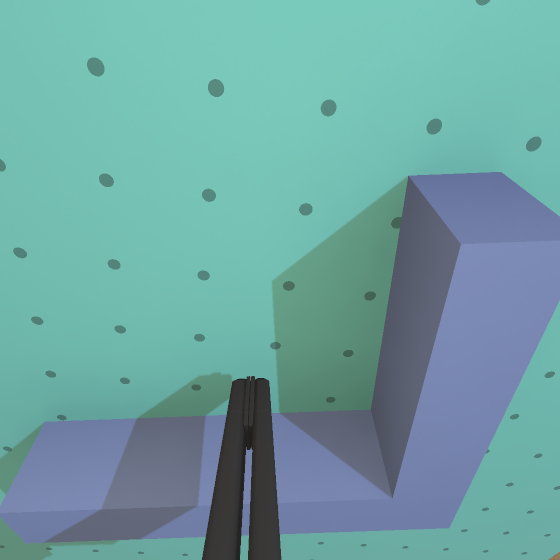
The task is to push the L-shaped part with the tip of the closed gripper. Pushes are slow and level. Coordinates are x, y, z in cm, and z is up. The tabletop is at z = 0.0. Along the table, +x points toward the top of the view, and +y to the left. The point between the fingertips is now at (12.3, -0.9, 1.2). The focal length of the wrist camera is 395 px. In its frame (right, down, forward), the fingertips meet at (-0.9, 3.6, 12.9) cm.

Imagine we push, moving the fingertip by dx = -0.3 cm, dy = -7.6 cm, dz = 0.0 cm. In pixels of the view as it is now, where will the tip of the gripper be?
(479, 391)

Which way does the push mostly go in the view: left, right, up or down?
right

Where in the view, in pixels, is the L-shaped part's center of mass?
(302, 434)

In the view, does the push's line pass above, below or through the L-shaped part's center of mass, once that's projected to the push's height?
Above it

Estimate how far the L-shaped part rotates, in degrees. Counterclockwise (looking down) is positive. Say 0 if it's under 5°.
-8
